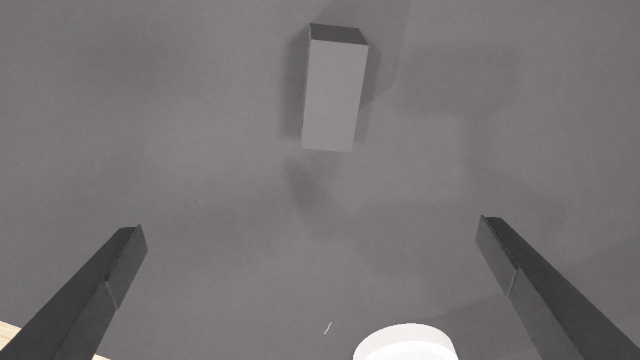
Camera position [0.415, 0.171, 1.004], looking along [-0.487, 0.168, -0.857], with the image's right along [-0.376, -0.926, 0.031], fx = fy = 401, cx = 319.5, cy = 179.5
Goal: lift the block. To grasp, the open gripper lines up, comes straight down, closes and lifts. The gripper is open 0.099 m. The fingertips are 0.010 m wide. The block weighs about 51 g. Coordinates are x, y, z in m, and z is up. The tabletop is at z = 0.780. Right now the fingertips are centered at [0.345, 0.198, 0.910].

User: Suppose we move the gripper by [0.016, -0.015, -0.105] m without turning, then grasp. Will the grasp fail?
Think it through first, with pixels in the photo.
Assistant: Open fingertips: [225, 68] and [424, 64]
Their height above the table: 0.024 m
Way in: clear.
The fingers overlap it by 0.016 m from their tips.
Width at the pads: 0.025 m
Once gripped, the pads press on it head-on.
Weight: about 51 g
Center of mass: [330, 86], 0.012 m horizontally from the middle of where it's gripped
The pads can hold that.
Answer: No
